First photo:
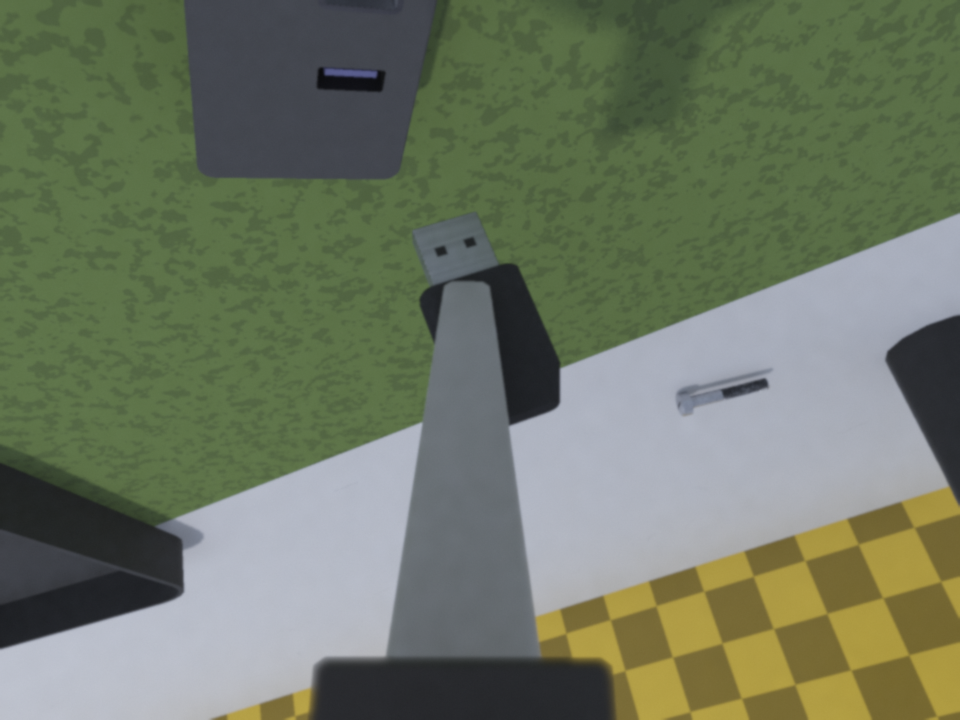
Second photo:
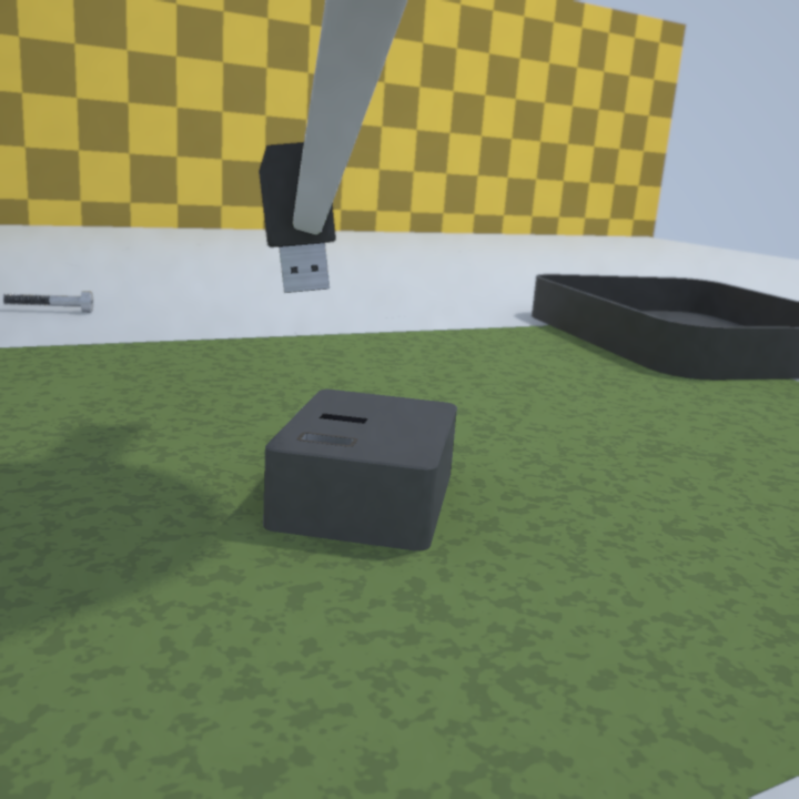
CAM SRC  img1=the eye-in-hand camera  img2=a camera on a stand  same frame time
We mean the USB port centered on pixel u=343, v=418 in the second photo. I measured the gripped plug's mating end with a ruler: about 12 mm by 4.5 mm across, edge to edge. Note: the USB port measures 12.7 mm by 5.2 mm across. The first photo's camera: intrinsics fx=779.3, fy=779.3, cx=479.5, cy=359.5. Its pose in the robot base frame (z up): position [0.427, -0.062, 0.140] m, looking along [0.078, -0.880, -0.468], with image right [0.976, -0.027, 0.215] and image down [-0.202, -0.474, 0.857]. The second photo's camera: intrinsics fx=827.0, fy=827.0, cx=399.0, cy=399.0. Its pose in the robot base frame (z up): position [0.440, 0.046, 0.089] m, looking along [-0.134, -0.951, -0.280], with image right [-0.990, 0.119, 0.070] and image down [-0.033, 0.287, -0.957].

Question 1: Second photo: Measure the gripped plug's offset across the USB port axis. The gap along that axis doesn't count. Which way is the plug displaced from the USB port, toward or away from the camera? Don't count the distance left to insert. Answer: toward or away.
away

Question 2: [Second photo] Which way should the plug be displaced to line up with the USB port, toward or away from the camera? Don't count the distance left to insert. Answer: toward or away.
toward

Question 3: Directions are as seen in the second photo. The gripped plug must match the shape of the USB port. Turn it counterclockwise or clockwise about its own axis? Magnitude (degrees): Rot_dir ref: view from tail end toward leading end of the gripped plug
13° clockwise

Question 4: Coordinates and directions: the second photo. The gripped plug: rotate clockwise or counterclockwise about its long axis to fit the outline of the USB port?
Clockwise

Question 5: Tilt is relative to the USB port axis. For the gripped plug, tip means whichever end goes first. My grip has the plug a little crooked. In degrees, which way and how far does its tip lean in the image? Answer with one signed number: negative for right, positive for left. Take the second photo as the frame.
-9°

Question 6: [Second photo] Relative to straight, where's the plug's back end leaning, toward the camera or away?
It's leaning away from the camera.

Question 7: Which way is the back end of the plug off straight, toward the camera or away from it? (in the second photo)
Away from the camera, by 8°.

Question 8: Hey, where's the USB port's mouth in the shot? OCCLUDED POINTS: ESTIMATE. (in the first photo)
(351, 79)

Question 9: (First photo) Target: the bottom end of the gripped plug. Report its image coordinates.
(444, 226)

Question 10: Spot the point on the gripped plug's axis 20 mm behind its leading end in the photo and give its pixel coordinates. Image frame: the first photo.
(484, 324)

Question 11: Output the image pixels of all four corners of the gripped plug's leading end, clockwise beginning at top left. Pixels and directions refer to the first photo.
(411, 229), (476, 210), (475, 223), (412, 242)

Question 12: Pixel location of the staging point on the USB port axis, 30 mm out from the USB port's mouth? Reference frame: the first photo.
(375, 201)

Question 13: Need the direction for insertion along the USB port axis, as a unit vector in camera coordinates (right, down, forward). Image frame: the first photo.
[-0.21, -0.86, 0.47]

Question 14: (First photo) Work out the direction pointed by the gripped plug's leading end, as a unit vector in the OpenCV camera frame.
[-0.35, -0.88, 0.32]

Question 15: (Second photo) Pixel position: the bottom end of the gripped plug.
(307, 291)

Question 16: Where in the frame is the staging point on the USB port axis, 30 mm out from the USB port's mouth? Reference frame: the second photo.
(349, 307)

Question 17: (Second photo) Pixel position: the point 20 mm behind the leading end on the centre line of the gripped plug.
(298, 213)

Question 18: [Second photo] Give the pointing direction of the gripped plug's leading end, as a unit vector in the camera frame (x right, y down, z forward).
[0.09, 0.98, 0.16]

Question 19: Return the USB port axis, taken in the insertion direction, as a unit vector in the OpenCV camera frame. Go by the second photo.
[-0.07, 0.96, 0.28]

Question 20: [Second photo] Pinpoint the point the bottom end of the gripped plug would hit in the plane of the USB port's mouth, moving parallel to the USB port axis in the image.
(302, 410)

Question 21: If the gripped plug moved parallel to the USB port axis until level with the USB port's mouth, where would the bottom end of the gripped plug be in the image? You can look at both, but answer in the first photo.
(411, 96)

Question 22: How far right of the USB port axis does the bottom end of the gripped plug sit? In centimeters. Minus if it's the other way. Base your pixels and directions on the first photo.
+1.06

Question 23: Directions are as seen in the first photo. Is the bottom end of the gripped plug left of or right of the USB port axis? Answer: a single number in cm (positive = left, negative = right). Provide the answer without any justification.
-1.06
